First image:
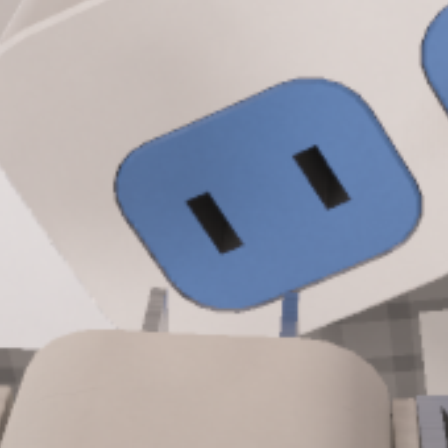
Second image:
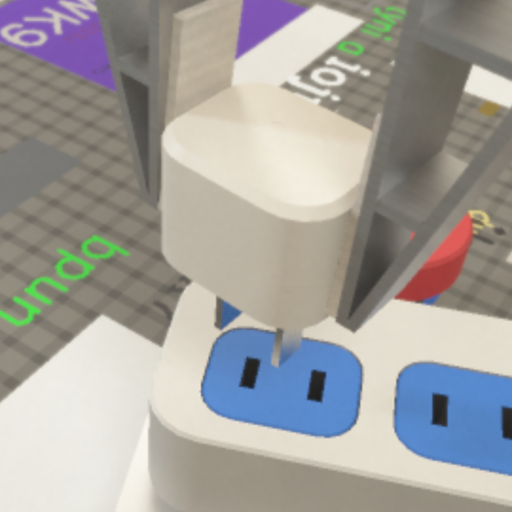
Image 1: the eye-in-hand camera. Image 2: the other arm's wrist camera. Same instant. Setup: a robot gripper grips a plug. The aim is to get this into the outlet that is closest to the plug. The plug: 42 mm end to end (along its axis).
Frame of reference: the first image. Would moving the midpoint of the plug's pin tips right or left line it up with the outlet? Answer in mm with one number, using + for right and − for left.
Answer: 2.6
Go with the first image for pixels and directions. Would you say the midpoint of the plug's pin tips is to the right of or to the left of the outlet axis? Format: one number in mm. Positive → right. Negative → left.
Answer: -2.6
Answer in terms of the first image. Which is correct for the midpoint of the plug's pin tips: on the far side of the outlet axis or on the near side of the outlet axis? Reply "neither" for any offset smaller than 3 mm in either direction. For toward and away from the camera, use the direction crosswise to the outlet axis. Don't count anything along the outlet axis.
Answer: Far side
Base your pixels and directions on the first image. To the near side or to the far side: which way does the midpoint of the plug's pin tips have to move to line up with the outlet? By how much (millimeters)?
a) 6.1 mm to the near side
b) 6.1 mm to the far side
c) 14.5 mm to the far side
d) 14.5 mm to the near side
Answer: a
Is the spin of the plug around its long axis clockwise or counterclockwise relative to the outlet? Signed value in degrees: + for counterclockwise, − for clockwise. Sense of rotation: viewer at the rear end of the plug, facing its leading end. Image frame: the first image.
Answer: -28
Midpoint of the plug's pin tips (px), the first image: (226, 313)
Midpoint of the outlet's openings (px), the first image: (267, 201)
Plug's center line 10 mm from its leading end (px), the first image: (217, 375)
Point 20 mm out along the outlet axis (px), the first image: (254, 308)
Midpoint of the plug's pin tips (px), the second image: (256, 338)
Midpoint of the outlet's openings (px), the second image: (283, 379)
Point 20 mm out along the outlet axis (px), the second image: (296, 303)
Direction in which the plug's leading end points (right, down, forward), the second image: [-0.05, 0.72, 0.69]
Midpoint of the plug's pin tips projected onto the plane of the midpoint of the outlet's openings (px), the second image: (250, 386)
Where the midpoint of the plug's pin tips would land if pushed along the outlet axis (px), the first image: (236, 245)
